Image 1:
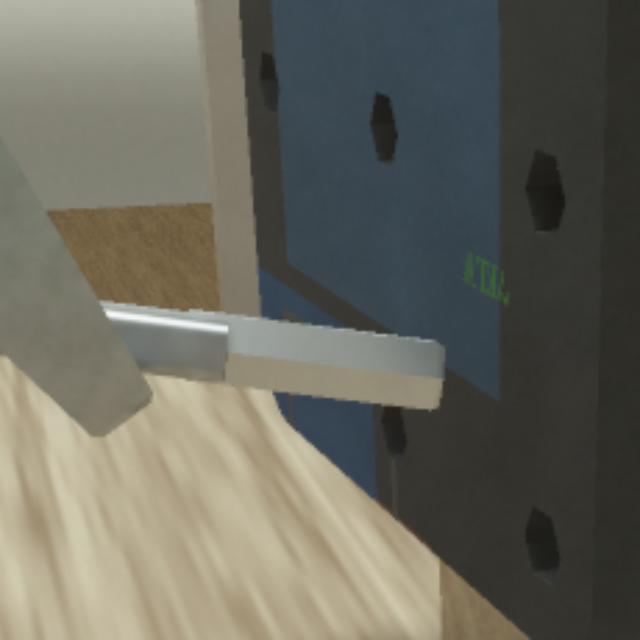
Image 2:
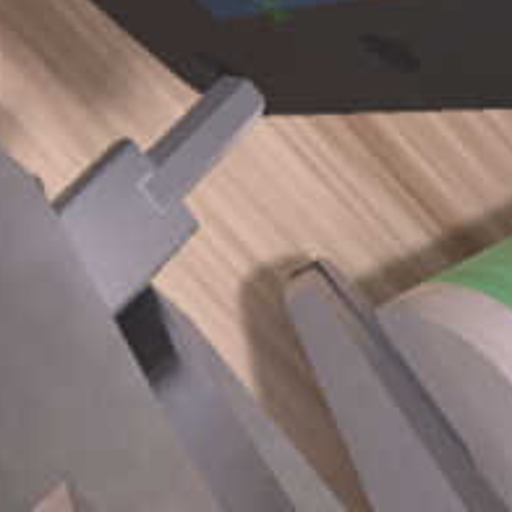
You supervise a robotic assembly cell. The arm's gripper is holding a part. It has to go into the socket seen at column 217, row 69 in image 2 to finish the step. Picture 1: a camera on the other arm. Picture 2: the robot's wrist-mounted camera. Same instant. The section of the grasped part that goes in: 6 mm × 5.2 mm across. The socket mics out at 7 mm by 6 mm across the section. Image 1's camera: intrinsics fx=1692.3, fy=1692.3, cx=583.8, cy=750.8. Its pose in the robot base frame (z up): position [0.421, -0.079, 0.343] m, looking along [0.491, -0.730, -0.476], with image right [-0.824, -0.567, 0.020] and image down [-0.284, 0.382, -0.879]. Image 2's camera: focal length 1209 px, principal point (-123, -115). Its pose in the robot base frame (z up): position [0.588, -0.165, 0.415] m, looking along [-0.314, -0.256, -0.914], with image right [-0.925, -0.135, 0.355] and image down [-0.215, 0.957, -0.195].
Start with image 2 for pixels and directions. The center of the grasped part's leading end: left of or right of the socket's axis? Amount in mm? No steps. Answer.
right, 3.9 mm

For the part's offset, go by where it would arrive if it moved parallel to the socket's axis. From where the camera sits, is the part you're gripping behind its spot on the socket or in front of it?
In front

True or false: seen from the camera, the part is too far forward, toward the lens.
True

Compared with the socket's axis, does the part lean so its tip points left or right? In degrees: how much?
right, 12°

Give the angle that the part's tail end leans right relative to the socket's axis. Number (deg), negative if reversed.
-12

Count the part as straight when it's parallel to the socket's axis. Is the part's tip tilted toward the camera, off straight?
No.

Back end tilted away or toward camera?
toward

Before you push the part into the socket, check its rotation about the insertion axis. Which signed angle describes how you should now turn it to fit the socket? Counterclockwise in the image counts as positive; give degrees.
-10°

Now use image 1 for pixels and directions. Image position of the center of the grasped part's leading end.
(440, 376)

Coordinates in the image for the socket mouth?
(542, 546)

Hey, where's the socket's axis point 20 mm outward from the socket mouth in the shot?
(313, 584)

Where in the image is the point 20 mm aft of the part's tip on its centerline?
(182, 344)

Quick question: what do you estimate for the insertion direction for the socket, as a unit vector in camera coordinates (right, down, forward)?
[0.89, -0.20, 0.41]

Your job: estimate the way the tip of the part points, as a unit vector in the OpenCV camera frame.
[0.98, 0.08, 0.21]

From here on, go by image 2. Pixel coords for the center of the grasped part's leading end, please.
(243, 95)

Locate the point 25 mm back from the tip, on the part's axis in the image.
(104, 236)

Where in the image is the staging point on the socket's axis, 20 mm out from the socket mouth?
(139, 206)

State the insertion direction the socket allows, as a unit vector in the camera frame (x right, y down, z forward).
[0.56, -0.74, 0.37]

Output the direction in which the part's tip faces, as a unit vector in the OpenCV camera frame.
[0.71, -0.46, 0.53]

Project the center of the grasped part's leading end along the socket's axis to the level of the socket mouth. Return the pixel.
(273, 42)

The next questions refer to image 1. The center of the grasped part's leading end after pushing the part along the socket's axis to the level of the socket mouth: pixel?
(524, 366)
